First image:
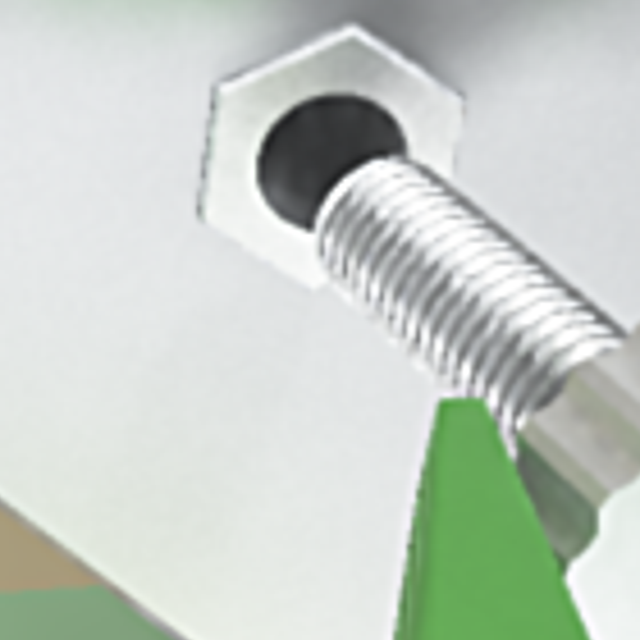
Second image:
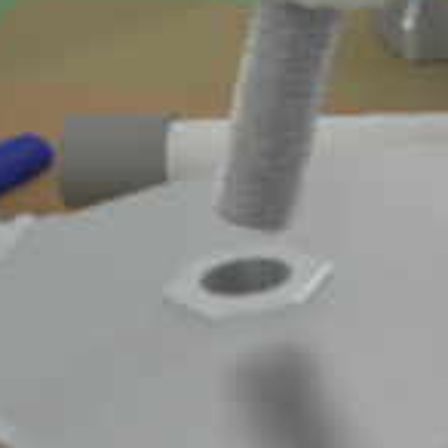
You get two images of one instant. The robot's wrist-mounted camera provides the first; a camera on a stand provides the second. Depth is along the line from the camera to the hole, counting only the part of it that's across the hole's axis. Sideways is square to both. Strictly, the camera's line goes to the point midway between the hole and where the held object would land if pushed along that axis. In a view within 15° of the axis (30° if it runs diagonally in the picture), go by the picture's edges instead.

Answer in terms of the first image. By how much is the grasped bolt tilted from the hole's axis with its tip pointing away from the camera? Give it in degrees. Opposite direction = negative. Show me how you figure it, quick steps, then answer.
Tip at (378, 223)
20 mm back along its center line: (537, 367)
If it were straight, that would be at (439, 367)
The difference has a component of 44.0 px away from the camera
At about 14.64 px/mm, that's 44.0 / 14.64 = 3.0 mm
Its rear end leans asin(3.0 / 20) = 9° that way, so its tip points toward the camera
Answer: -9

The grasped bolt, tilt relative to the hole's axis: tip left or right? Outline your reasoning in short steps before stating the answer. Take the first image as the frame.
Tip at (378, 223)
20 mm back along its center line: (537, 367)
If it were straight, that would be at (439, 367)
The difference has a component of 91.6 px right
At about 17.58 px/mm, that's 91.6 / 17.58 = 5.2 mm
Its rear end leans asin(5.2 / 20) = 15° that way, so its tip points left
Answer: left

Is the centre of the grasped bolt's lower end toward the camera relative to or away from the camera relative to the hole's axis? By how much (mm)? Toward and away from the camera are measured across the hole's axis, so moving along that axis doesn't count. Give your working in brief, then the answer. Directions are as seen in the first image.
The first image: tip at (378, 223), hole at (332, 164)
The second image: tip at (251, 215), hole at (246, 276)
Let g be the gap along the axis, d the offset away from the first image's camera, and s the offset to the right in the first image
s ≈ 1.3 mm
In the first image it looks 4.7 mm out along the axis: 0.43 g + 0.9 d - 0.01 s = 4.7
In the second image it looks 7.0 mm out along the axis: 0.91 g - 0.41 d + 0.02 s = 7.0
Solving: g = 8.2 mm, d = 1.3 mm
Answer: away, 1.3 mm

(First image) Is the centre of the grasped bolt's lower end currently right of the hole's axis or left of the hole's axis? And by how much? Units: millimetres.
right, 1.3 mm

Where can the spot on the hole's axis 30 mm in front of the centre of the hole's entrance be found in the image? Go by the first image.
(416, 372)

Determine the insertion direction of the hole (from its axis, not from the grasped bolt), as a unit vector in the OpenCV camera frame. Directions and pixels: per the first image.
[0.01, -0.49, 0.87]

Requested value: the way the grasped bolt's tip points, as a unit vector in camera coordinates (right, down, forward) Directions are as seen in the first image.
[-0.29, -0.49, 0.82]

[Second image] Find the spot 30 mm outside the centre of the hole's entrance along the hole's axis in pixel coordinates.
(220, 40)

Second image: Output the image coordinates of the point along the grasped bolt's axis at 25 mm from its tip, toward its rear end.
(293, 30)

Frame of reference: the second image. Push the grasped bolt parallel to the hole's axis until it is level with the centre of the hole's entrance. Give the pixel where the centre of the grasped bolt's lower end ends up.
(258, 279)

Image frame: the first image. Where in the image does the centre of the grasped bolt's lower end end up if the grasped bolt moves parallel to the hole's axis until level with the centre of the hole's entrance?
(356, 173)

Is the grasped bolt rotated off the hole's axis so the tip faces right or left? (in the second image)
left

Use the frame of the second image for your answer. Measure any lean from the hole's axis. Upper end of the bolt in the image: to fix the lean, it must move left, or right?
left
